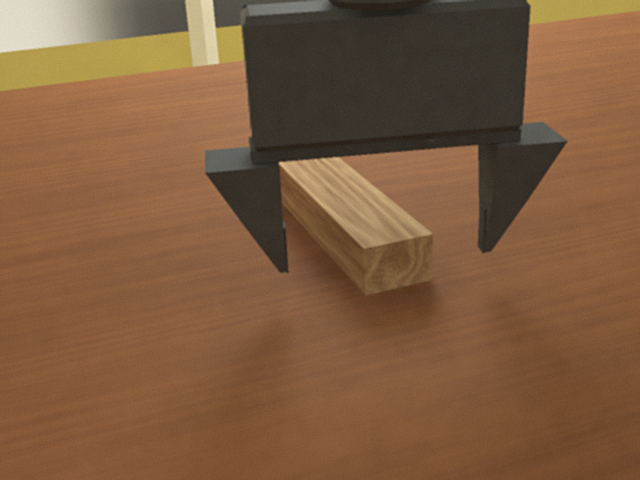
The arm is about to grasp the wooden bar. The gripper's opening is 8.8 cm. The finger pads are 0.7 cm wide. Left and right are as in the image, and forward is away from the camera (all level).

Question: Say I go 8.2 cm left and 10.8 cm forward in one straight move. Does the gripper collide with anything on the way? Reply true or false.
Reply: true
